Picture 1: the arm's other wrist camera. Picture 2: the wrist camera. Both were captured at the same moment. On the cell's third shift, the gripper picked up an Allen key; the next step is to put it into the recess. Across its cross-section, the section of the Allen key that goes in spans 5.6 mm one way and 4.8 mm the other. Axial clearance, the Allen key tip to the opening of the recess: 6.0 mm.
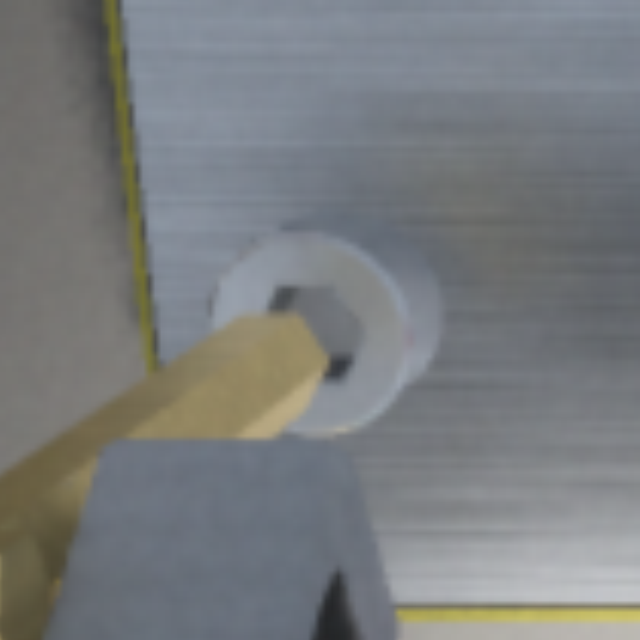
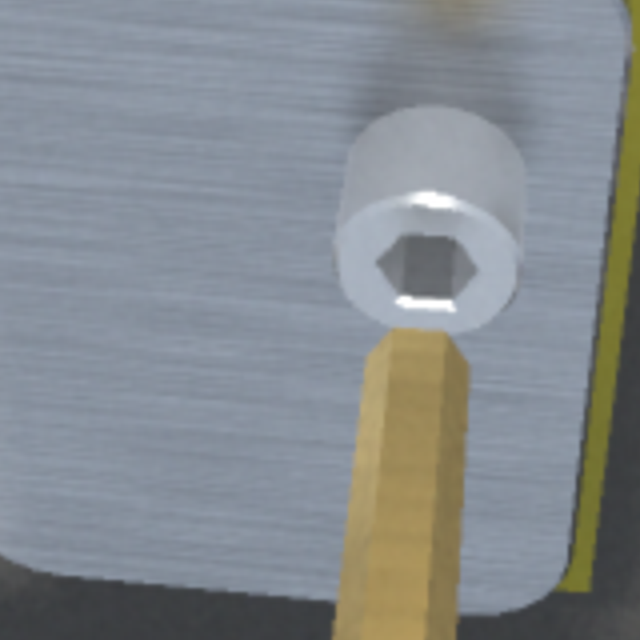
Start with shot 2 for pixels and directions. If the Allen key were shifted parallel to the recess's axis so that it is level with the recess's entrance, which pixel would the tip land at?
(426, 271)
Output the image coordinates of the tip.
(418, 356)
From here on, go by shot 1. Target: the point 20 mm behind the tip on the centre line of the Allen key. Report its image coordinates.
(147, 456)
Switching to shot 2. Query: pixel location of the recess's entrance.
(426, 271)
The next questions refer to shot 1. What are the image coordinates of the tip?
(276, 359)
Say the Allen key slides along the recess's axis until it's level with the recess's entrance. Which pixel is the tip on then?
(307, 336)
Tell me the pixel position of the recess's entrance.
(307, 336)
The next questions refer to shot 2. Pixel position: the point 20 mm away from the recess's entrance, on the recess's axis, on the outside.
(396, 596)
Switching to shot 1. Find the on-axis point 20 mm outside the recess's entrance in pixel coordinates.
(192, 424)
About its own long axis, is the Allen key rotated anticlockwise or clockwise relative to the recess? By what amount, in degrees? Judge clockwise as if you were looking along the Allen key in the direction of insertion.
0°
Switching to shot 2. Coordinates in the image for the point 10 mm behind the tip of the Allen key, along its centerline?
(404, 521)
